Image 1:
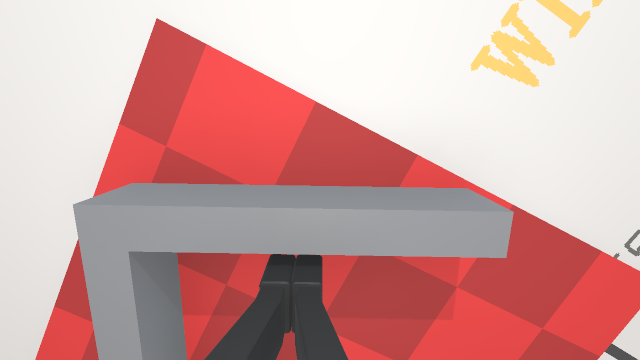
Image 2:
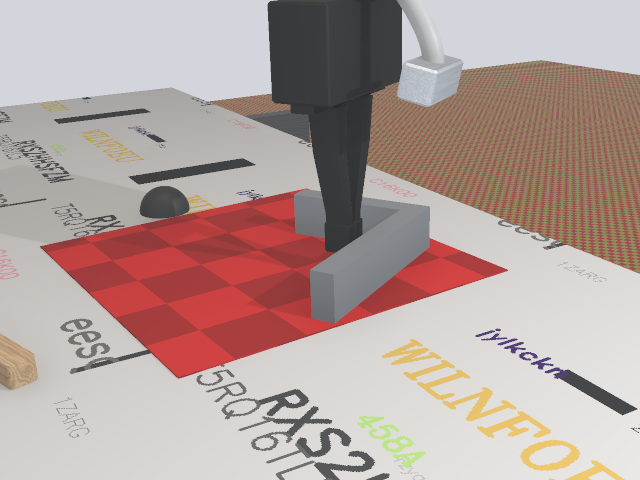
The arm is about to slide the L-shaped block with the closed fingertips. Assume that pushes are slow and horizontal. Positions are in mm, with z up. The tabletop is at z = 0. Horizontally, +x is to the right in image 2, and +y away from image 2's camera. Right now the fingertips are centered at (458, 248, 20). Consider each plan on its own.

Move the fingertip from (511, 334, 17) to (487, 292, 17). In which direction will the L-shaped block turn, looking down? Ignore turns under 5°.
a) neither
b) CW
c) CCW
a

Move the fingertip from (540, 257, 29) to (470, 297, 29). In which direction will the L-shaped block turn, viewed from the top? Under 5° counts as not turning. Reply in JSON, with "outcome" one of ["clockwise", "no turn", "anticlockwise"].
{"outcome": "anticlockwise"}

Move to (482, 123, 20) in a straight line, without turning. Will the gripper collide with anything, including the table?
Yes

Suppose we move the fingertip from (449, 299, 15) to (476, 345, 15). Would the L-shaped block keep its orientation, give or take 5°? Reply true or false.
false

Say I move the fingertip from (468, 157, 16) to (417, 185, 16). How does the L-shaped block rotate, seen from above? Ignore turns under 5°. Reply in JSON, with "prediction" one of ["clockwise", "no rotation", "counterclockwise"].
{"prediction": "clockwise"}

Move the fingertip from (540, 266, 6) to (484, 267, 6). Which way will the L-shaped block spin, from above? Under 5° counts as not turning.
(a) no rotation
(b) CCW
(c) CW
a

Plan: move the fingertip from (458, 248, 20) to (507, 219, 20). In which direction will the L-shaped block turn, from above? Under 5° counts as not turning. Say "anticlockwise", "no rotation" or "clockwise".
anticlockwise

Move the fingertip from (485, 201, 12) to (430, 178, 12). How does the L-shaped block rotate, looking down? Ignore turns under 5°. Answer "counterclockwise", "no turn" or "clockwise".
clockwise

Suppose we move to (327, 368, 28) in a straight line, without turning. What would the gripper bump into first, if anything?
Nothing

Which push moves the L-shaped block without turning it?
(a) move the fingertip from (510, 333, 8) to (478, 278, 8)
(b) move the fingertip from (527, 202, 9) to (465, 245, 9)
(a)

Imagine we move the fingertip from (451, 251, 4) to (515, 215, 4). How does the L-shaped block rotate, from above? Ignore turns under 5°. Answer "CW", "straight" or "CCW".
CCW

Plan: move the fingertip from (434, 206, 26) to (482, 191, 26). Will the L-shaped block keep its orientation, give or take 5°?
No

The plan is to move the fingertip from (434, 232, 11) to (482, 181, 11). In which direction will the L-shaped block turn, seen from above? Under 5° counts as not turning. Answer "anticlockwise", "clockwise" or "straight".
anticlockwise

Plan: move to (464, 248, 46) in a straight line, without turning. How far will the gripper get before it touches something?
All the way

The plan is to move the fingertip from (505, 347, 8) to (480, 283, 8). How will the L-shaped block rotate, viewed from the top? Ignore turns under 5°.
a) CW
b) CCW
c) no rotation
c

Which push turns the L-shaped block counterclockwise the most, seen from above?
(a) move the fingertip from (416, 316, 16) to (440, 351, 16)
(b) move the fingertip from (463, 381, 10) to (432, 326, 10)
(b)

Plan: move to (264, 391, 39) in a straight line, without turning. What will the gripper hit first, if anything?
Nothing

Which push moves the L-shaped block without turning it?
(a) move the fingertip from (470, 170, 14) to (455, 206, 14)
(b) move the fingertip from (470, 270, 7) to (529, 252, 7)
(b)
